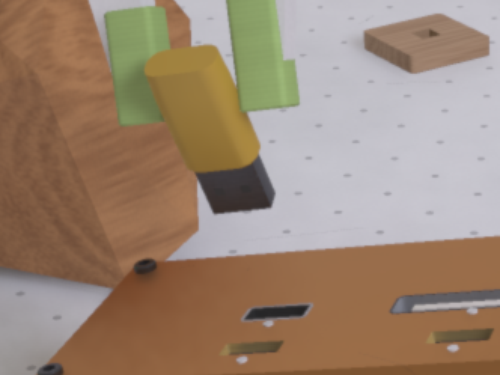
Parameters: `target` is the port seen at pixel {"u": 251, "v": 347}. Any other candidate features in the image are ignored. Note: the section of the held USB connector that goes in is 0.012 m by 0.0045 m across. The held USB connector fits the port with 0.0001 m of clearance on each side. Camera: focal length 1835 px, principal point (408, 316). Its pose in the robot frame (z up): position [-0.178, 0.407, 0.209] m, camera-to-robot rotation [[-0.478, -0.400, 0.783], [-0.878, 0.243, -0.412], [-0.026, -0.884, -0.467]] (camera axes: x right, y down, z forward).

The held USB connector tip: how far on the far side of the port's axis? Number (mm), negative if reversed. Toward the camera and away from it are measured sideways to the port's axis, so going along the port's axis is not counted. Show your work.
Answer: Leading end at (244, 204), port at (251, 347)
Gap along the axis ≈ 24.5 mm
Pushed straight in, it lands at (274, 318)
Its miss has a component of 23.0 px to the far side
Scale that way ≈ 2.09 px/mm
Offset = 23.0 / 2.09 = 11.0 mm
So: 11.0

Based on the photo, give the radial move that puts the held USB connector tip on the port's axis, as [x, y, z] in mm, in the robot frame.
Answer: [-8.7, 8.8, -0.1]

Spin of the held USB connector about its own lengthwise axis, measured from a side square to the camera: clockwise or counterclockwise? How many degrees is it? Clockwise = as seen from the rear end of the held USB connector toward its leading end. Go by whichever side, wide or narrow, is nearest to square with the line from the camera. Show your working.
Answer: Across its leading end, its midline runs from (215, 207) to (274, 201)
Square to the camera, that would run from (216, 216) to (273, 191)
So it's rolled about 27° clockwise
So: clockwise, 27°

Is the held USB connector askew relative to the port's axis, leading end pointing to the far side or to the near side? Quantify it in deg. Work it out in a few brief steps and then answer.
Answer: If it were straight, the held USB connector would be seen about 70° from end-on
It's seen about 53° from end-on
Its rear end leans 70 - 53 = 17° to the near side, so its leading end points to the far side
So: far side, 17°

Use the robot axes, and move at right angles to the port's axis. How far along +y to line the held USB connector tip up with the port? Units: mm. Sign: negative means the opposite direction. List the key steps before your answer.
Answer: Move right ≈ -5.7 mm, along [-0.30, -0.94, 0.16]
Move to the far side ≈ -11.0 mm, along [0.95, -0.31, -0.08]
y: -5.7 × -0.94 + -11.0 × -0.31 = 8.8 mm
So: 8.8

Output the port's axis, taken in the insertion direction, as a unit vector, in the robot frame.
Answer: [-0.13, -0.13, -0.98]

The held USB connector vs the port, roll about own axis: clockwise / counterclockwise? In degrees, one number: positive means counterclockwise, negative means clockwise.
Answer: 3

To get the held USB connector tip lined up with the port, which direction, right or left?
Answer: left

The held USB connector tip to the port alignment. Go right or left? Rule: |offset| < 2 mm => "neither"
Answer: left

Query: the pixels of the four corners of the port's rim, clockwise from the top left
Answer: (226, 343), (285, 340), (277, 352), (218, 355)

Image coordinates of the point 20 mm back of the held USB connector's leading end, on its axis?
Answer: (209, 124)

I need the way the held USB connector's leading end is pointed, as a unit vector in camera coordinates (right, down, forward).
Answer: [0.26, 0.69, 0.67]

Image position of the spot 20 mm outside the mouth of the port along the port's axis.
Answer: (226, 253)

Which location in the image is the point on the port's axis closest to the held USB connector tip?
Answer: (220, 231)
